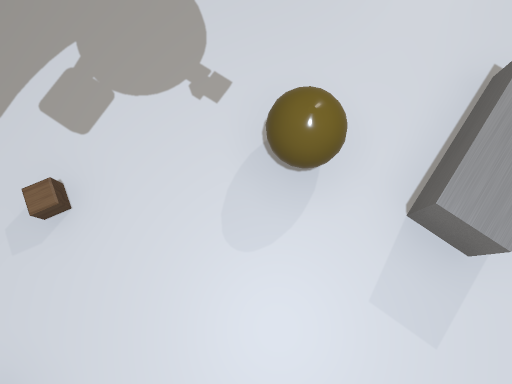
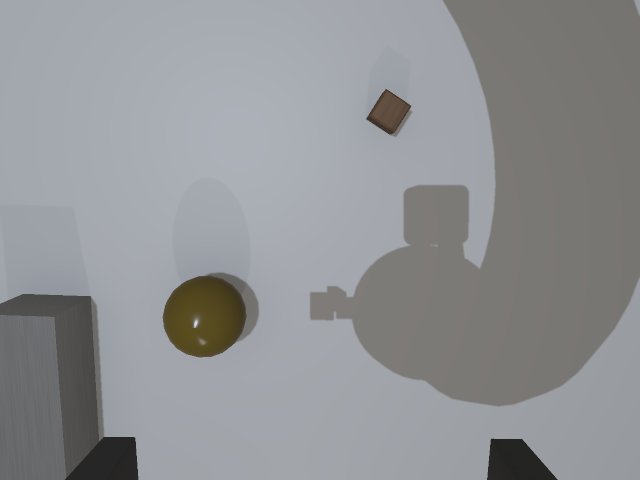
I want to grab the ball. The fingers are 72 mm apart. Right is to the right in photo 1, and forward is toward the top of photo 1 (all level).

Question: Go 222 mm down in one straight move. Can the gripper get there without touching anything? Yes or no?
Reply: Yes
